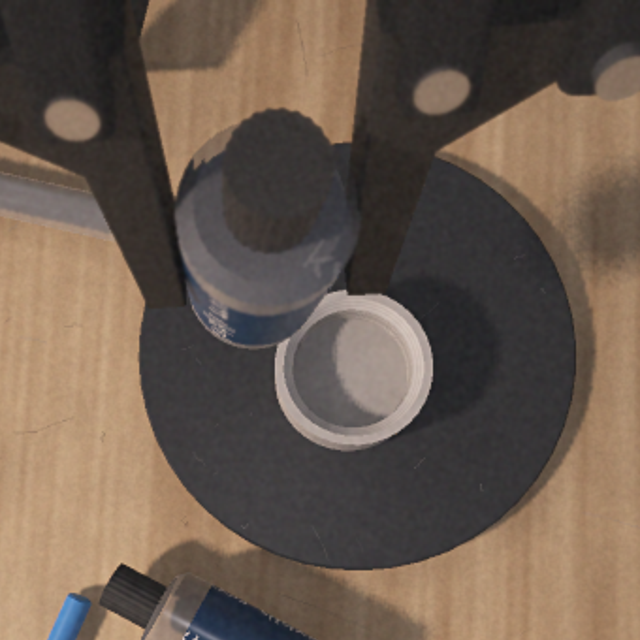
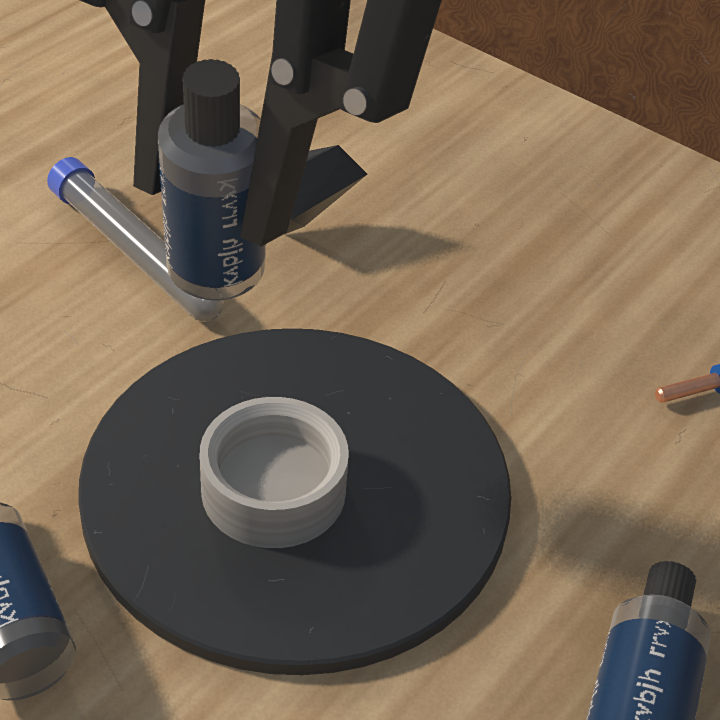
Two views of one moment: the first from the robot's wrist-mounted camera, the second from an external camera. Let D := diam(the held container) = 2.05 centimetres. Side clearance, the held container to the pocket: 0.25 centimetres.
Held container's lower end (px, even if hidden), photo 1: (252, 286)
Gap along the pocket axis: 39.5 mm
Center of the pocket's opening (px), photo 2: (274, 451)
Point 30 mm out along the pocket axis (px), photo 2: (275, 356)
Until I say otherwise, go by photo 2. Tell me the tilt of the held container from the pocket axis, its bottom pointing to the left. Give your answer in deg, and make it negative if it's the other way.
0
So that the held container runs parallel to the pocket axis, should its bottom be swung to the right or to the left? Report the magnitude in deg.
0 degrees
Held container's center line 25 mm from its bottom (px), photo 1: (261, 244)
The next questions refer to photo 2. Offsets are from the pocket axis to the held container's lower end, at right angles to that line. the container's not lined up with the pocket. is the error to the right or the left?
to the left
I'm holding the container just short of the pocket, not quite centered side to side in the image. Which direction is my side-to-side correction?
Rightward.
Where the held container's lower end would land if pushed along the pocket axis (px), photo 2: (219, 397)
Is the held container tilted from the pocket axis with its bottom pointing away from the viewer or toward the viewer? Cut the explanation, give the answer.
Away
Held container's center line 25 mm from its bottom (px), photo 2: (214, 184)
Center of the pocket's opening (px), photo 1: (353, 366)
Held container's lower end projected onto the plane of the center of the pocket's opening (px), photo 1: (259, 343)
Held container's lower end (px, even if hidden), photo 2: (216, 269)
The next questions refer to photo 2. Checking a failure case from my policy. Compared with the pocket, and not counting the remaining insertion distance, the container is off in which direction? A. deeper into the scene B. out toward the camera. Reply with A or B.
A
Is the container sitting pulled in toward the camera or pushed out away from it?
Pushed out away from the camera, 16.6 mm.
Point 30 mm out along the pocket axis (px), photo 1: (371, 331)
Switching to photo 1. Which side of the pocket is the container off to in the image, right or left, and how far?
Left, 19.9 mm
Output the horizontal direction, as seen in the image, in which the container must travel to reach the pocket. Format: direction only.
right
